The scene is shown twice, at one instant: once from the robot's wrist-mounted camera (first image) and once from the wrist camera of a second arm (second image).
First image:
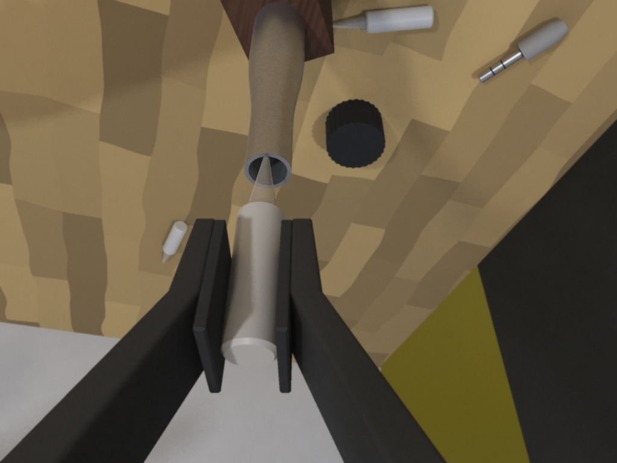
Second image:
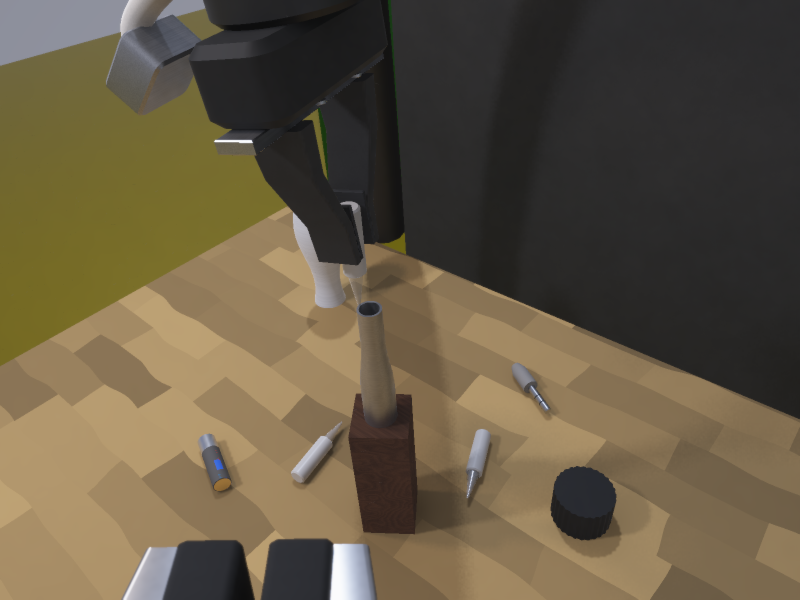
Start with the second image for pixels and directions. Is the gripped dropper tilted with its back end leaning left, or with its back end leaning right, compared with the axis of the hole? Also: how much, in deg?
0.0°
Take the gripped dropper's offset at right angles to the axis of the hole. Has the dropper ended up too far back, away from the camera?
Yes
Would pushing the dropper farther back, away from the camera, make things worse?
Yes
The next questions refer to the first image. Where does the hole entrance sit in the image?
(267, 171)
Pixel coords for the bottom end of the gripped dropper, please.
(266, 158)
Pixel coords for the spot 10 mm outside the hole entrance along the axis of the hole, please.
(266, 195)
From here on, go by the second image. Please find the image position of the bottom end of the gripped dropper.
(359, 305)
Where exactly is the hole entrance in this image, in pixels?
(369, 308)
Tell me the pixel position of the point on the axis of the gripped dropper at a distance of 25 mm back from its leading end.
(354, 268)
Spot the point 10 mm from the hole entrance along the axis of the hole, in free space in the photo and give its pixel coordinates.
(367, 294)
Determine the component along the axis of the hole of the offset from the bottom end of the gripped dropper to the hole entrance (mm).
1.1 mm
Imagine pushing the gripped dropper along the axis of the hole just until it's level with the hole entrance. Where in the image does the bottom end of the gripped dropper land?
(359, 306)
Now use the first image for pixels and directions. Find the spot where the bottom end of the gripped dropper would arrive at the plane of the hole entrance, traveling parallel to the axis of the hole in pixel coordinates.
(266, 156)
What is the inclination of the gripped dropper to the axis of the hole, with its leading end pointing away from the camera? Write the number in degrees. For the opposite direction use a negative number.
0.0
